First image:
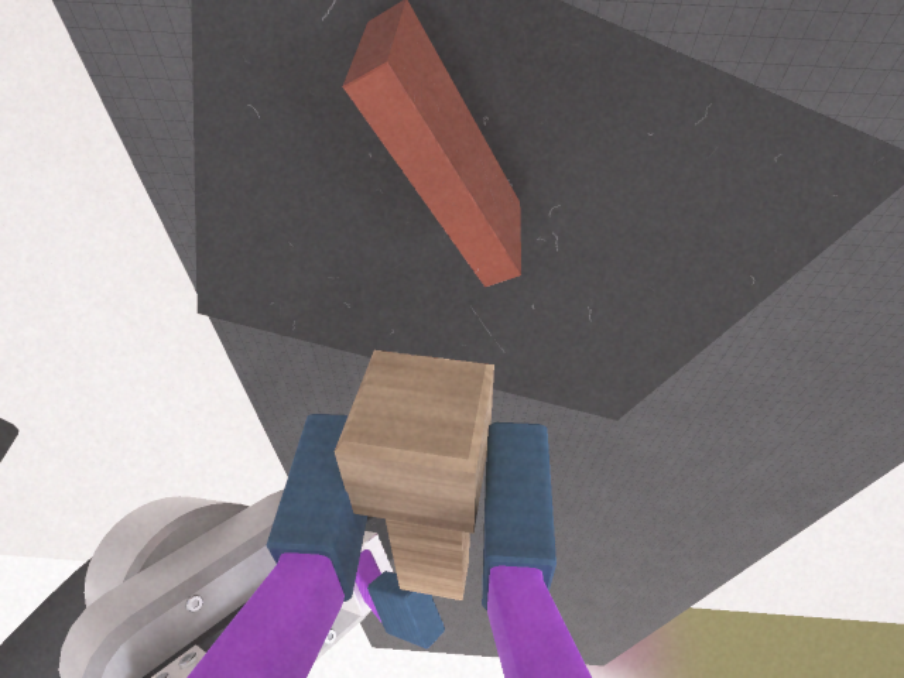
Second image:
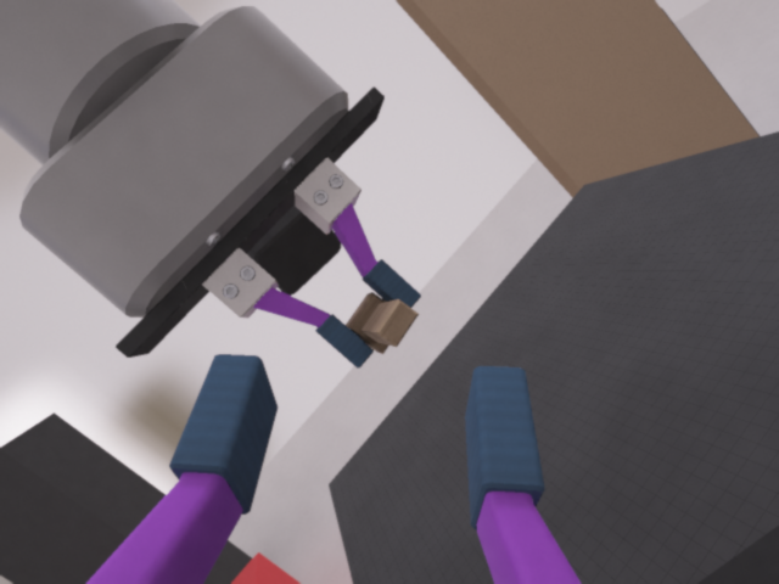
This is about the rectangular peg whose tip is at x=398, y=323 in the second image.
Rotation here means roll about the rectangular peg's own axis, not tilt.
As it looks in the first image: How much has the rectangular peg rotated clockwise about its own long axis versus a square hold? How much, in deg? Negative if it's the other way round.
6.5
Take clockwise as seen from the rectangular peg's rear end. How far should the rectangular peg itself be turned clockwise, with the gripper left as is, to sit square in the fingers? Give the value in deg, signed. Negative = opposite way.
-6.5
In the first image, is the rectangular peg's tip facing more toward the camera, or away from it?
Away
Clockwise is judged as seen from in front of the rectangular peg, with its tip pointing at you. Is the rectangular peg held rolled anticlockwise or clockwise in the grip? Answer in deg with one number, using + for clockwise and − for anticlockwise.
-6.5
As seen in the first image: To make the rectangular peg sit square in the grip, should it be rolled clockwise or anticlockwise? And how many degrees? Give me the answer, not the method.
Anticlockwise, 6.5°
